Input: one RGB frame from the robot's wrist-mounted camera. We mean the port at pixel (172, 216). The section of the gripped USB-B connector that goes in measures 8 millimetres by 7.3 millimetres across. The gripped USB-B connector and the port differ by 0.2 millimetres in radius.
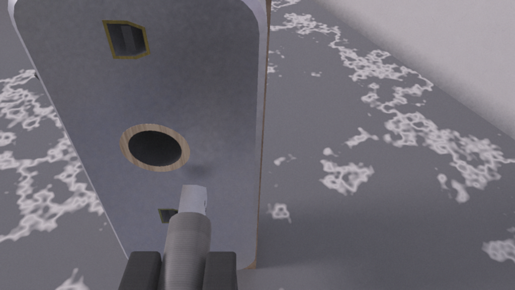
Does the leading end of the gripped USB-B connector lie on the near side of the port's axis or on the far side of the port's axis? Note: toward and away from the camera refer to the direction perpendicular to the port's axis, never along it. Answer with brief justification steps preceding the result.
Tip at (195, 192), port at (172, 216)
Gap along the axis ≈ 5.2 mm
Pushed straight in, it lands at (197, 179)
Its miss has a component of 39.5 px to the near side
Scale that way ≈ 1.64 px/mm
Offset = 39.5 / 1.64 = 24.1 mm
Answer: Near side
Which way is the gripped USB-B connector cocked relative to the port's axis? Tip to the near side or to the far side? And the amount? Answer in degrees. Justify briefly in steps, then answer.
Tip at (195, 192)
30 mm back along its center line: (183, 283)
If it were straight, that would be at (183, 283)
The difference has a component of 0.0 px to the far side
At about 1.59 px/mm, that's 0.0 / 1.59 = 0.0 mm
Its rear end leans asin(0.0 / 30) = 0° that way
Answer: 0°
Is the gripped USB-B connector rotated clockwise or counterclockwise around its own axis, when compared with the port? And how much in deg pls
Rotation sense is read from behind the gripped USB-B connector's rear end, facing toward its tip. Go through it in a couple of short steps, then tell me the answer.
Across its tip, its midline runs from (184, 191) to (206, 192)
Matched to the port, that would run from (184, 191) to (206, 192)
So it's rolled about 0°
Answer: 0°
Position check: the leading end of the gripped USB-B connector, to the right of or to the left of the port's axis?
Right
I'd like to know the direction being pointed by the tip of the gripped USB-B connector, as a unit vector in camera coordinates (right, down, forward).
[-0.01, -0.72, 0.70]
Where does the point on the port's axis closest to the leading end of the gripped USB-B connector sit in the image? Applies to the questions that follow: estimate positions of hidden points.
(169, 228)
